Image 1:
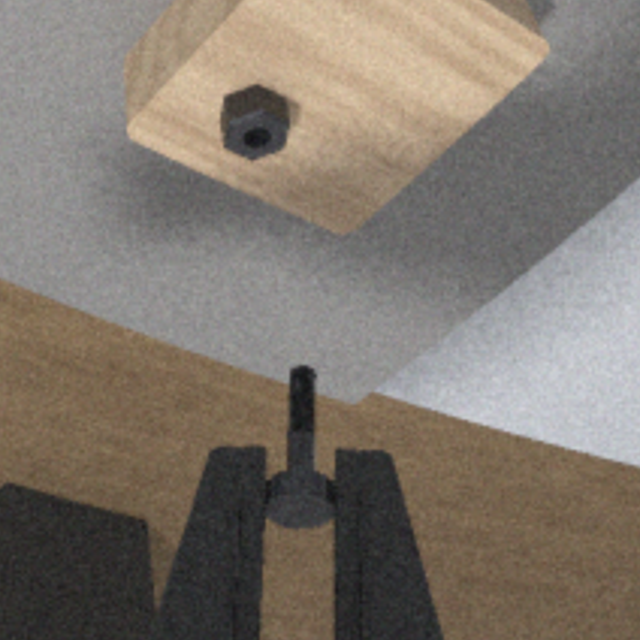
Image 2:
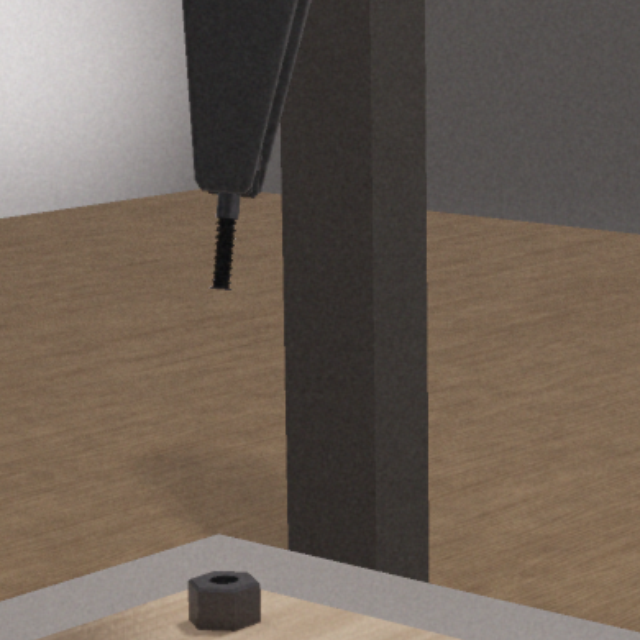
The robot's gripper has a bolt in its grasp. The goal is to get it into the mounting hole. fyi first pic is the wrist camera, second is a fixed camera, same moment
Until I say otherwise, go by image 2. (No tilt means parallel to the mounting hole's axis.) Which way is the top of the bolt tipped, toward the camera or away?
away

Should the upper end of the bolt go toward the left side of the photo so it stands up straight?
Yes

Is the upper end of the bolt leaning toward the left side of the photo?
No

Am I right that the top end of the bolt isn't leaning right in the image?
No
